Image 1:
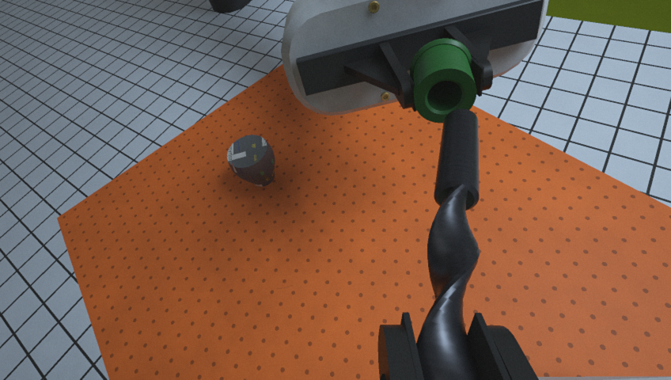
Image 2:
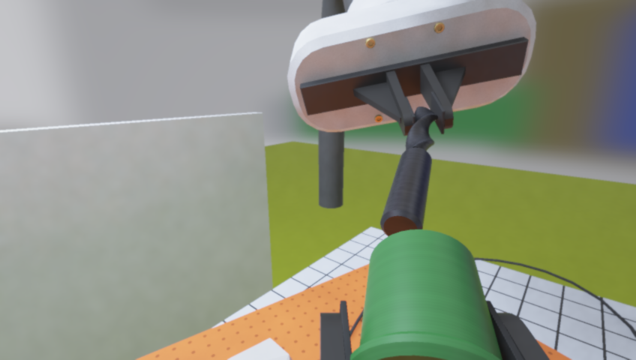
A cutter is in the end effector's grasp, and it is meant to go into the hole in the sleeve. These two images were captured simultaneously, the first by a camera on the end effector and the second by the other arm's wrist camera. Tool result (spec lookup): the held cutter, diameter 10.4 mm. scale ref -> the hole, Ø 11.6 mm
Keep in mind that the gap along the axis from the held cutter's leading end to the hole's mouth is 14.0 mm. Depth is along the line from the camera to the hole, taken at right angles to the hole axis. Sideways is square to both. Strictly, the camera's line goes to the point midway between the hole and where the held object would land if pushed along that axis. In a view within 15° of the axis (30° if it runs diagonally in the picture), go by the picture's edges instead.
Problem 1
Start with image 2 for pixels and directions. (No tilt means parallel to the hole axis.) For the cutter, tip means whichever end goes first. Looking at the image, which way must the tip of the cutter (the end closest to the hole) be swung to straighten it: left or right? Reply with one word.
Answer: right
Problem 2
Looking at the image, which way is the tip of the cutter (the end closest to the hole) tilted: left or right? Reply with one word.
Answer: left
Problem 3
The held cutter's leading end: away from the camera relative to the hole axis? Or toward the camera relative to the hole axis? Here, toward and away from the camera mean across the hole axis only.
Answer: away
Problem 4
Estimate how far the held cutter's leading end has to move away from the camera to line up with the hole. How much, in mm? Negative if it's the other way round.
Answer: -1
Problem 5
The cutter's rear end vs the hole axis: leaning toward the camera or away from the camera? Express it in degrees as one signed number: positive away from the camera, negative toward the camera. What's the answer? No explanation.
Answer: -1
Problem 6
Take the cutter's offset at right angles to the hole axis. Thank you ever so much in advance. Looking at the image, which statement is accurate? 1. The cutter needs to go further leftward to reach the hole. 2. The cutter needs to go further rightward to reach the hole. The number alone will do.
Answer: 2
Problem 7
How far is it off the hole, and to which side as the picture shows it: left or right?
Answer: 4 mm to the left
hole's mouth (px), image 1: [444, 97]
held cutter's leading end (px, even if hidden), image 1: [460, 121]
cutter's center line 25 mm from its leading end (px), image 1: [457, 169]
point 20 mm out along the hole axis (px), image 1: [449, 128]
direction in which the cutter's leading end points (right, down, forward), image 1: [0.31, -0.65, 0.69]
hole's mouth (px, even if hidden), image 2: [420, 269]
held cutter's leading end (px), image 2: [400, 229]
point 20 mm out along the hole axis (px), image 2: [416, 211]
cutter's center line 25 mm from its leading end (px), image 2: [412, 177]
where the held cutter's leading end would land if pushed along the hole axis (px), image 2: [400, 271]
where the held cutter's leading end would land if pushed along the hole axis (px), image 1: [456, 100]
